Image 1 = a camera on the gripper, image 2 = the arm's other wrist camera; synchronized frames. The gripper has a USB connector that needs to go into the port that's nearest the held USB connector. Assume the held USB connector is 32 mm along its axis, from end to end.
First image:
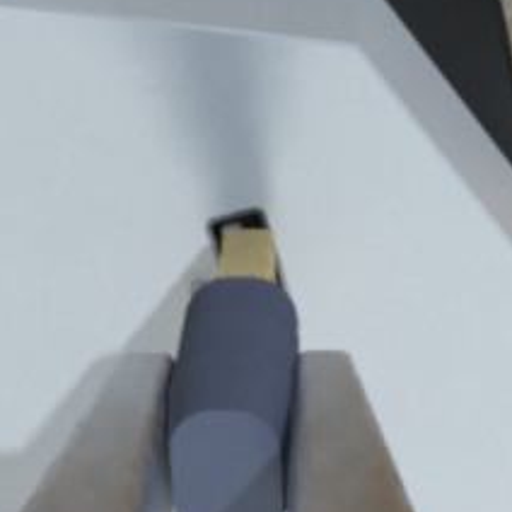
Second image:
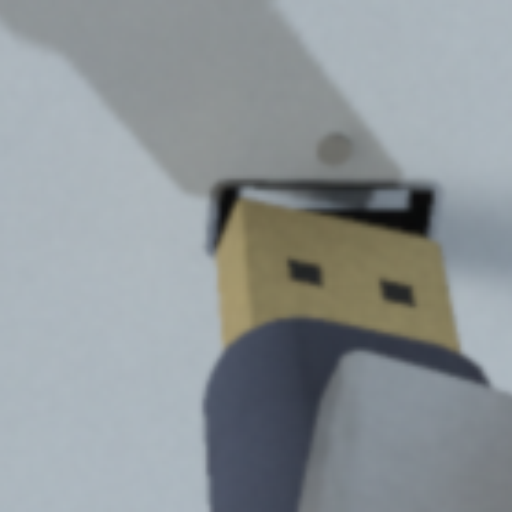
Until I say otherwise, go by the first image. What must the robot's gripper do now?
Twist the USB connector 15° counterclockwise, as seen from its tail end. Then guide it straight in.
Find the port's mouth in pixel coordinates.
(253, 276)
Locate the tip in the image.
(252, 288)
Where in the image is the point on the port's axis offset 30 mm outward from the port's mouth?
(230, 439)
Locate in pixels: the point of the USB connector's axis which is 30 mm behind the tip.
(229, 466)
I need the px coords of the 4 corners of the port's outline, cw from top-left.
(208, 223), (259, 210), (296, 327), (248, 339)
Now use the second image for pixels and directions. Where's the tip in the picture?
(328, 247)
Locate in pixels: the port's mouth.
(324, 219)
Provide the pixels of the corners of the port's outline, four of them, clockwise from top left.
(219, 186), (436, 187), (426, 252), (213, 252)
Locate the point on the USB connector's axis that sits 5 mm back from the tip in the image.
(336, 305)
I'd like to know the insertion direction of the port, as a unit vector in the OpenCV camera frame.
[-0.14, -0.55, 0.83]
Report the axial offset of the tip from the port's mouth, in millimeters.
2.4 mm
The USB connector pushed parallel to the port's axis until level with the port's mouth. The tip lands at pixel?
(323, 219)
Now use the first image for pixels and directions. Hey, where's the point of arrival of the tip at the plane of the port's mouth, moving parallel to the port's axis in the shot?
(253, 277)
